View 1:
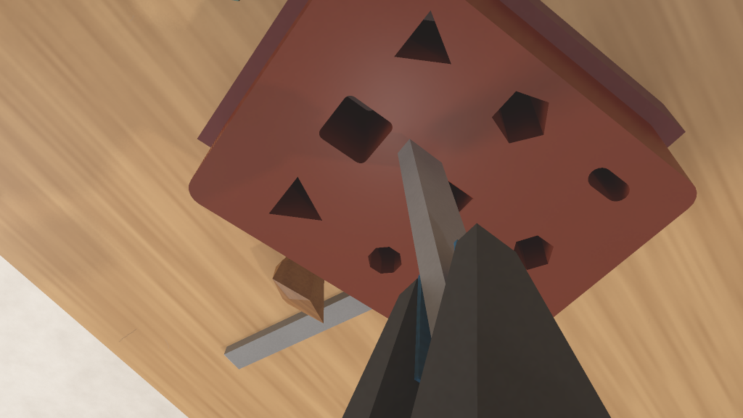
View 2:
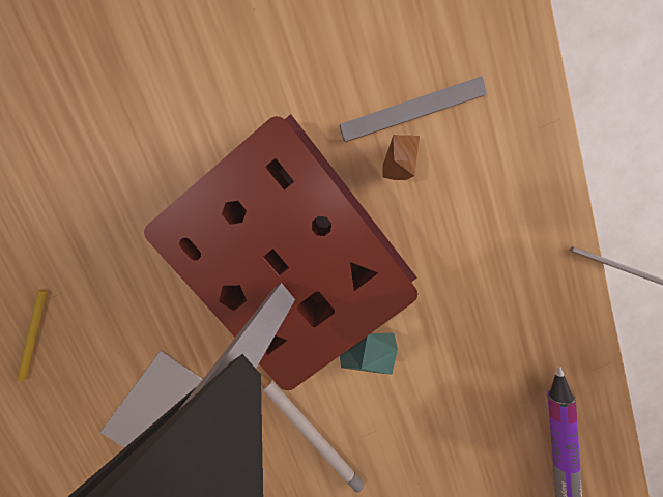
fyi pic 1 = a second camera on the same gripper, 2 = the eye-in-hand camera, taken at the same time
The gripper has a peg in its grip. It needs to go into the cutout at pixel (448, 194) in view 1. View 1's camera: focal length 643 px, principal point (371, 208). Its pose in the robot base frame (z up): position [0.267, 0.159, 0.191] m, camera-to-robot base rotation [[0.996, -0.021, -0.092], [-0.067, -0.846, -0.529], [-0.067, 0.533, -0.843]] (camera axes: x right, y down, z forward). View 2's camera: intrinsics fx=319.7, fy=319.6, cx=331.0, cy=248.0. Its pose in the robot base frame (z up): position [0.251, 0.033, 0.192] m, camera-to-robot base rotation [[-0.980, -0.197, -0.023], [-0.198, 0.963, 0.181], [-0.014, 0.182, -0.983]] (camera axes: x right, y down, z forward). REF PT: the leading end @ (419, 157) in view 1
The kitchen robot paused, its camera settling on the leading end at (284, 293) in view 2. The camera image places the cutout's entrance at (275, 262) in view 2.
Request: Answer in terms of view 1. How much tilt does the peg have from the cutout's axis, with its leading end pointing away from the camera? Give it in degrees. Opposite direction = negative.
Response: 6.9
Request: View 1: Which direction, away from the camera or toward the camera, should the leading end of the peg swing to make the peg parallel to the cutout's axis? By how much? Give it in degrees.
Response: toward, 6.9°
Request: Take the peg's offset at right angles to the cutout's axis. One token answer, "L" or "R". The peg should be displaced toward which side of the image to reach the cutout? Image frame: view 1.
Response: R
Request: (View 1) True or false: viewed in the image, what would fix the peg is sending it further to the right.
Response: True
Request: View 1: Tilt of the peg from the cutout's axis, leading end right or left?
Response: left
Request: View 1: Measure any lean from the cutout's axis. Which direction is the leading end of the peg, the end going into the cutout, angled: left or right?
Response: left
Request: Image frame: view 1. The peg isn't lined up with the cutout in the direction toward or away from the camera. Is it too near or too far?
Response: Too near
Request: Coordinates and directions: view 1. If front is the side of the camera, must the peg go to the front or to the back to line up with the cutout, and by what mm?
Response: To the back, 13 mm.
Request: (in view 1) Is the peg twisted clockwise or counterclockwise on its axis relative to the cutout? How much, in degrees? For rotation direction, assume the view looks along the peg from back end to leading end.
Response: clockwise, 1.5°
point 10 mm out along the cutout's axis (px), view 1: (449, 215)
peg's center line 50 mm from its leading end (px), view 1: (446, 256)
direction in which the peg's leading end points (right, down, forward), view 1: [-0.03, -0.42, 0.91]
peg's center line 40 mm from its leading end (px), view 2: (253, 340)
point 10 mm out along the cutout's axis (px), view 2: (271, 267)
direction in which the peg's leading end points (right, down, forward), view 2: [0.14, -0.28, 0.95]
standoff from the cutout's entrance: 3 mm
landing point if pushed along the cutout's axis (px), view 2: (285, 291)
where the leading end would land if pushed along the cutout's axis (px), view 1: (419, 151)
